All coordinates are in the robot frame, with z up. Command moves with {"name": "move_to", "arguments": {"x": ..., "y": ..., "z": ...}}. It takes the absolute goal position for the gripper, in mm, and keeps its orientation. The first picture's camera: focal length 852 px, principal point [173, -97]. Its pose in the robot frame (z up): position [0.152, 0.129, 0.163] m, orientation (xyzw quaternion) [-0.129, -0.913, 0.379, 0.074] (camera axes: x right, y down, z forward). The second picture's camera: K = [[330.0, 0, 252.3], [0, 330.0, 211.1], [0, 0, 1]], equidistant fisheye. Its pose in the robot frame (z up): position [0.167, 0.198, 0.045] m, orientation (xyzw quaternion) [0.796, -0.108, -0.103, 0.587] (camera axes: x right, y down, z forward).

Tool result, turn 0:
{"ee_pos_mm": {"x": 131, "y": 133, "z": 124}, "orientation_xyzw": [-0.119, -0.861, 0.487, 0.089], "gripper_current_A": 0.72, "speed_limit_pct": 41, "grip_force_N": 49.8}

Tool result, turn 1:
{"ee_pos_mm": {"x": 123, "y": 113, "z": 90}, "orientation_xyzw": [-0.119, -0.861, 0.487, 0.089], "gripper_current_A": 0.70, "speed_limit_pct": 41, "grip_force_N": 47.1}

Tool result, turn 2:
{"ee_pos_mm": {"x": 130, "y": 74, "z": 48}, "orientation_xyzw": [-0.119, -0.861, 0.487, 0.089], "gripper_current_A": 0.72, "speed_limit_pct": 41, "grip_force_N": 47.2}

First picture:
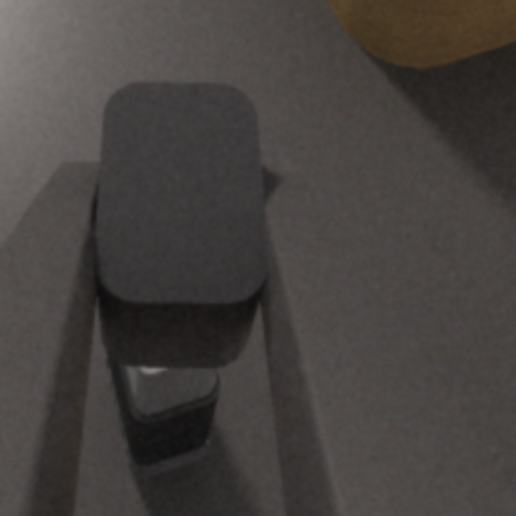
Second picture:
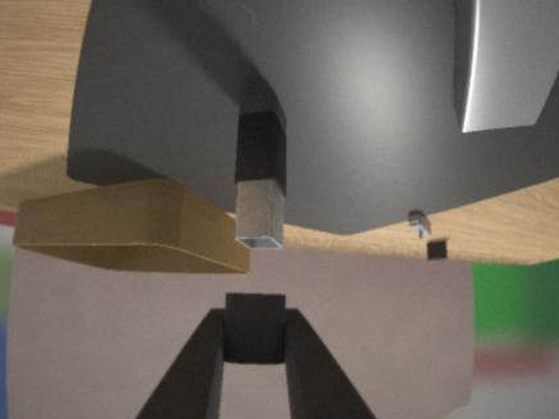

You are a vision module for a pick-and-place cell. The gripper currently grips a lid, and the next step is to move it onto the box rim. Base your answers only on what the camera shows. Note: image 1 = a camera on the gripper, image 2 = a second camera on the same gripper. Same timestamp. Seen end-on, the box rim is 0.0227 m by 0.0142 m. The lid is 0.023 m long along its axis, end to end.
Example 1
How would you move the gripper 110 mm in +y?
{"name": "move_to", "arguments": {"x": 130, "y": 184, "z": 48}}
